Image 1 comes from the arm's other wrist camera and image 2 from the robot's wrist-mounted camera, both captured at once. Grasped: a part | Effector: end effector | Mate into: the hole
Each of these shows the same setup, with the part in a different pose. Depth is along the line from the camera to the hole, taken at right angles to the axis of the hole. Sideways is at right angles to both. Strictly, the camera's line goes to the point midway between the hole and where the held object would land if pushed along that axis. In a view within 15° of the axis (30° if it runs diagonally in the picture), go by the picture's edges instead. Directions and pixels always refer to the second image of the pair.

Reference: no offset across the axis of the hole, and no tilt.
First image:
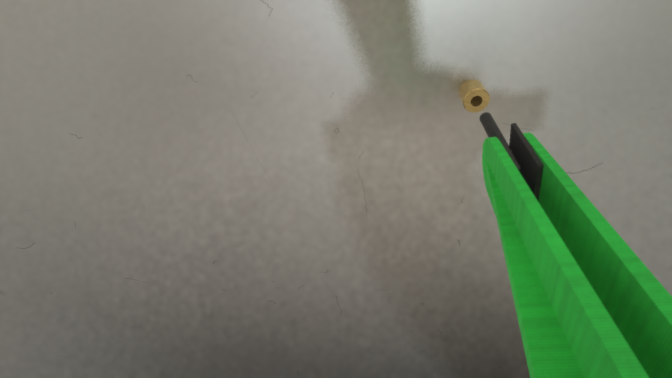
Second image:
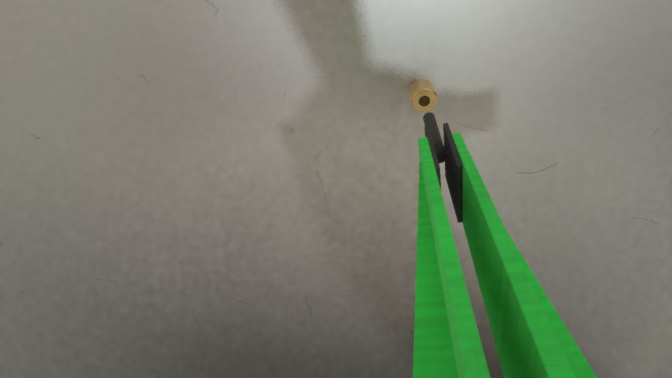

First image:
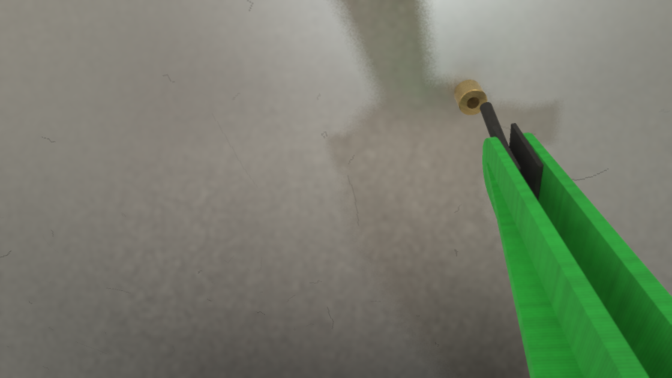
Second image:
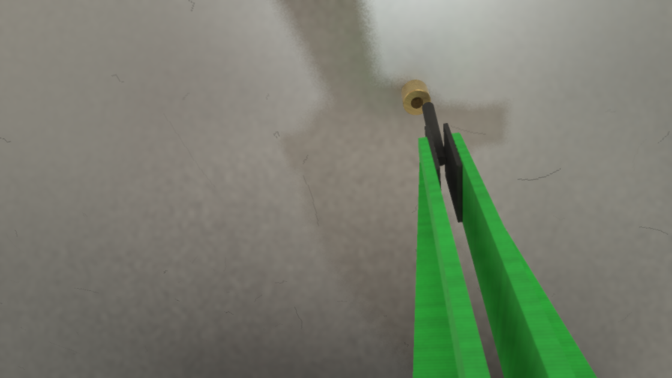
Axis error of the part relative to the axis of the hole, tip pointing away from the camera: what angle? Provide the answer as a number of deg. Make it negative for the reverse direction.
-13

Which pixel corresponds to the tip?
[427, 106]

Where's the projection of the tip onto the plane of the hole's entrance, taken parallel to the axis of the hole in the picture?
[426, 101]

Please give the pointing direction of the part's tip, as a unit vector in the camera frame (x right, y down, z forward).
[0.01, -0.76, 0.65]

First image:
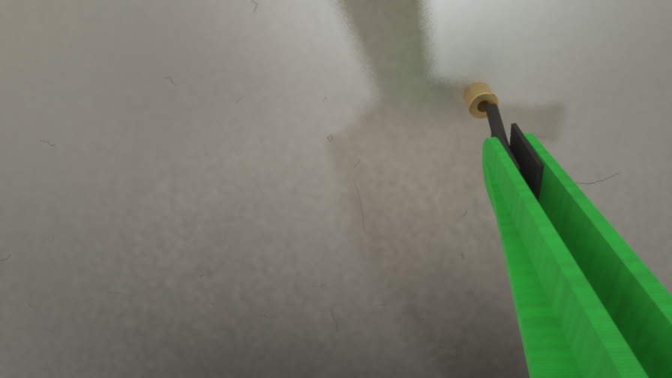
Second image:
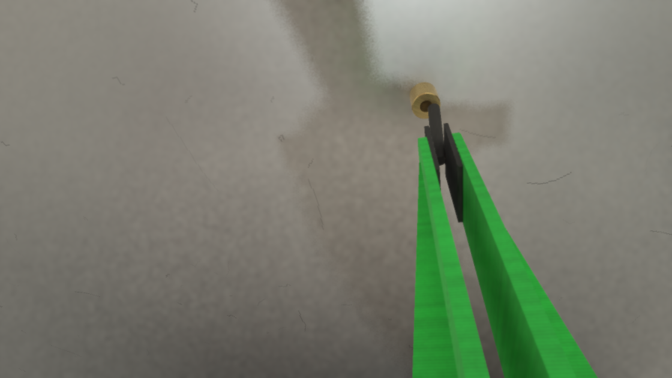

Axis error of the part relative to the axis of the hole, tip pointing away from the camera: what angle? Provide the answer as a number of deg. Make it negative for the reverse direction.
-9

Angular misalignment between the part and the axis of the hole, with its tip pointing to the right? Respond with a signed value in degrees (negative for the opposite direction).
6

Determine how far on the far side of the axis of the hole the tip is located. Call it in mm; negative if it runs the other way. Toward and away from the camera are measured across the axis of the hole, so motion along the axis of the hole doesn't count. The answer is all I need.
1.6

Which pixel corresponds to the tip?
[433, 107]

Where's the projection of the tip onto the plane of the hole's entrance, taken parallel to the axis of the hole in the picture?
[433, 107]

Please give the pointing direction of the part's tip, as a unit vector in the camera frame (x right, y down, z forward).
[0.11, -0.74, 0.67]

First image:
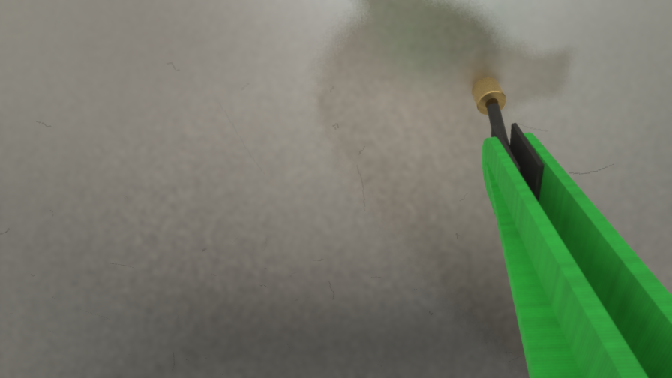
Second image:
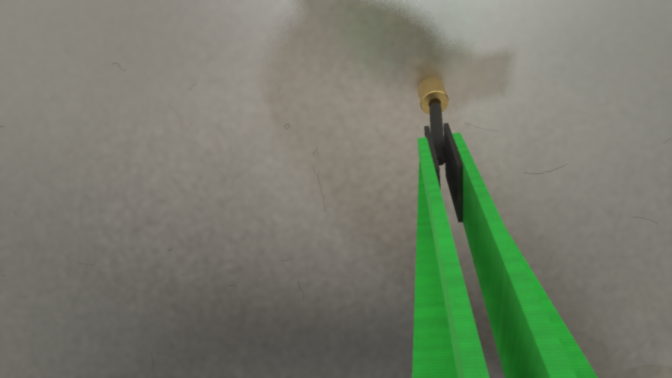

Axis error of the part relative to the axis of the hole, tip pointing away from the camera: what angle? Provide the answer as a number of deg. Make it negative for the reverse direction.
-2

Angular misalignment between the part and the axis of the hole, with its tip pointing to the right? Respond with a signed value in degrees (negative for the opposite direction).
6

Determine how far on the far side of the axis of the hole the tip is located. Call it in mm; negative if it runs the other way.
0.0

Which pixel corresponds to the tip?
[435, 107]

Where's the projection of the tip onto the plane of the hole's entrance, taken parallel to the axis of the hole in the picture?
[434, 103]

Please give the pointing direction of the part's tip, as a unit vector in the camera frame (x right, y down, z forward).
[0.13, -0.74, 0.66]

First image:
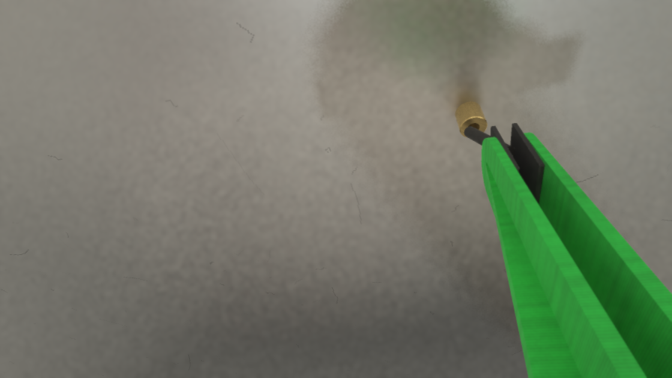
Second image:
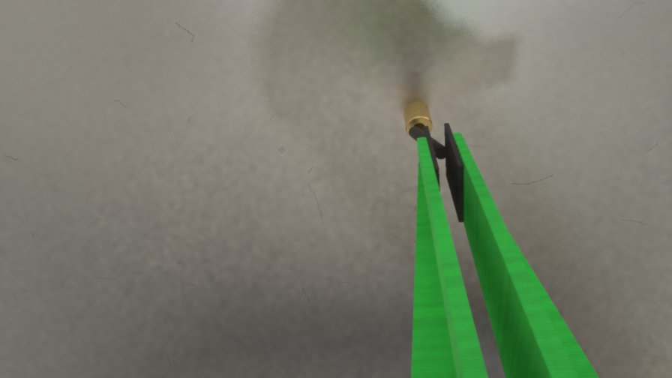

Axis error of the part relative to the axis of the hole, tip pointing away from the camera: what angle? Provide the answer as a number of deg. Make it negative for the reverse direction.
21

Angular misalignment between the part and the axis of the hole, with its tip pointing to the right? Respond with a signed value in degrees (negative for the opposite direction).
-15

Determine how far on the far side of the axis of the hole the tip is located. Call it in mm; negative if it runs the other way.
-1.1

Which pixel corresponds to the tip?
[413, 131]

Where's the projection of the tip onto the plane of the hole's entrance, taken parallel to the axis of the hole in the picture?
[413, 127]

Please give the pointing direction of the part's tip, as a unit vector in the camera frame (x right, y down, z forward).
[-0.13, -0.37, 0.92]
